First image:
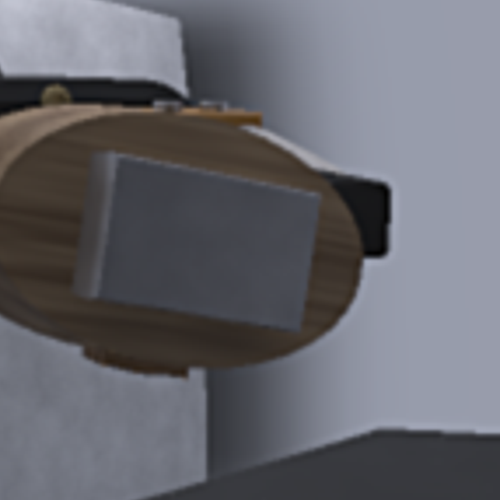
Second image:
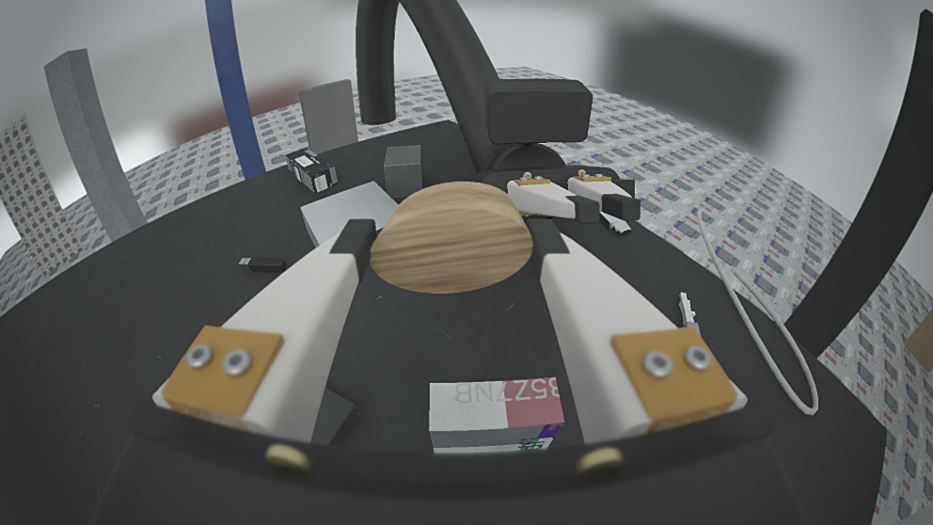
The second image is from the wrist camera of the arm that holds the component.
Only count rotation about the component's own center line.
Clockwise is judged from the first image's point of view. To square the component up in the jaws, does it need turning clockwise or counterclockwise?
counterclockwise

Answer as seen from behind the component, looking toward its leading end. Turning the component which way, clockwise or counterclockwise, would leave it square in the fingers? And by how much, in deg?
11° clockwise

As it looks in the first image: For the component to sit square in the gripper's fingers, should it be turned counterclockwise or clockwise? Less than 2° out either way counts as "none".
counterclockwise

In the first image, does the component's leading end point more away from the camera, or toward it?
toward
